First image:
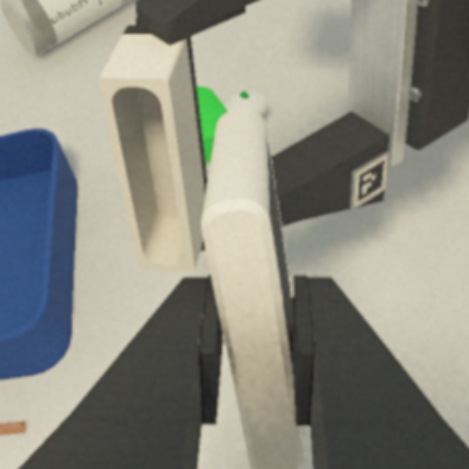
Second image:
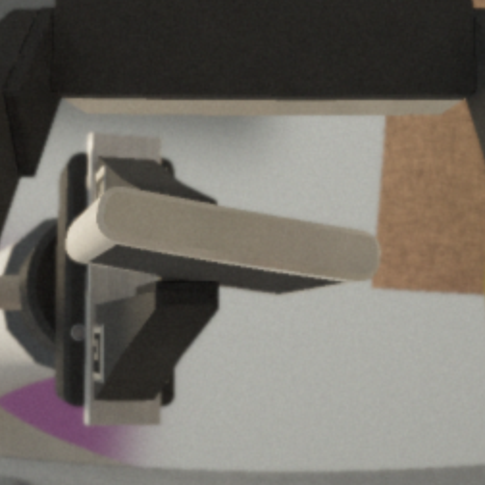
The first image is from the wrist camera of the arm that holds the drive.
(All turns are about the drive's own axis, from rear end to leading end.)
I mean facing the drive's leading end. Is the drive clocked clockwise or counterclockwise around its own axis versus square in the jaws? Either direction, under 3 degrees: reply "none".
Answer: Clockwise
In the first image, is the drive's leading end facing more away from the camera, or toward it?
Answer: Away
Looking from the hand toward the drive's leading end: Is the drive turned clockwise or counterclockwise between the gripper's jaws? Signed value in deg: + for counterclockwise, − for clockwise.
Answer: +9
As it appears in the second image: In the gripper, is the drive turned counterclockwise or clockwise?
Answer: Clockwise
